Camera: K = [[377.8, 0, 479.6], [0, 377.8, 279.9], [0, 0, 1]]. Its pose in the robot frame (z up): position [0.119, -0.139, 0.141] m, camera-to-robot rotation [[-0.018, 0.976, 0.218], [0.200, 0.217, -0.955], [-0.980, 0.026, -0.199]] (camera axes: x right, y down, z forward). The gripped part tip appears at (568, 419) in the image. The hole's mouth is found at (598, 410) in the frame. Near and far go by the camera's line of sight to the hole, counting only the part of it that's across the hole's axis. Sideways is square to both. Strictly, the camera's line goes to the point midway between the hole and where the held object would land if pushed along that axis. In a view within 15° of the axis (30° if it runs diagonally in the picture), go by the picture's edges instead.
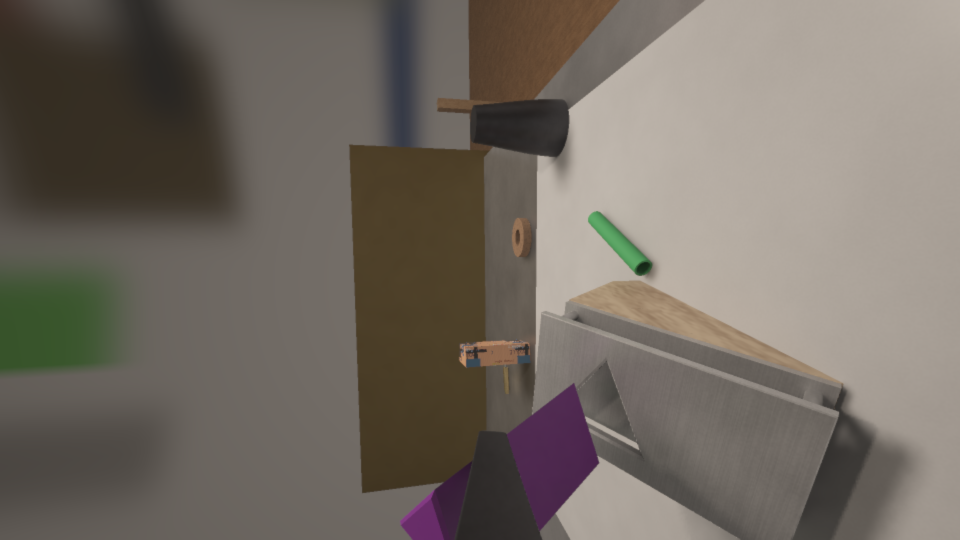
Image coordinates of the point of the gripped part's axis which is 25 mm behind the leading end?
(532, 451)
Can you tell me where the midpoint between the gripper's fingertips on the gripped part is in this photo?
(486, 477)
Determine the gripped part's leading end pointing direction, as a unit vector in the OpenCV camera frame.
[0.70, -0.22, 0.68]
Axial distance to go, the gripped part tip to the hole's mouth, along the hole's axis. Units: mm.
15 mm
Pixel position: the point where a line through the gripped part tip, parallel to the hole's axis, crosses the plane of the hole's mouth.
(587, 404)
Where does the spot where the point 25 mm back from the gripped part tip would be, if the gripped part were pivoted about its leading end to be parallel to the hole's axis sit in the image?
(532, 450)
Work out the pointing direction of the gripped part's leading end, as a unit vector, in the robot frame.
[-0.08, -0.56, -0.82]
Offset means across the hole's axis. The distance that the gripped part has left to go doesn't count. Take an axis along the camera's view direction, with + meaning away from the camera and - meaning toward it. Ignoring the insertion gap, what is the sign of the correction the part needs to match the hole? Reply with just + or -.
-
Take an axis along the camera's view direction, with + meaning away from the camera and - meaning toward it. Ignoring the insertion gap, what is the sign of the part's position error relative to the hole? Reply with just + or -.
+
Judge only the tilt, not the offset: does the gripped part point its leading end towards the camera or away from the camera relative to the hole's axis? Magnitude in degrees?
1.4° towards
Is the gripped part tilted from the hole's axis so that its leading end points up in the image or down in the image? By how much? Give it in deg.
1.0° up
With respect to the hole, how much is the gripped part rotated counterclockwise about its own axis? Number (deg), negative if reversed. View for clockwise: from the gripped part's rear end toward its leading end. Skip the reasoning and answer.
-4.0
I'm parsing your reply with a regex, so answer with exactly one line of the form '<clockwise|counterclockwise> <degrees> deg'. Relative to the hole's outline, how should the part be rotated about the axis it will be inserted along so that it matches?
counterclockwise 4.0 deg
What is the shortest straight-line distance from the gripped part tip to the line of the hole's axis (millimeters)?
5
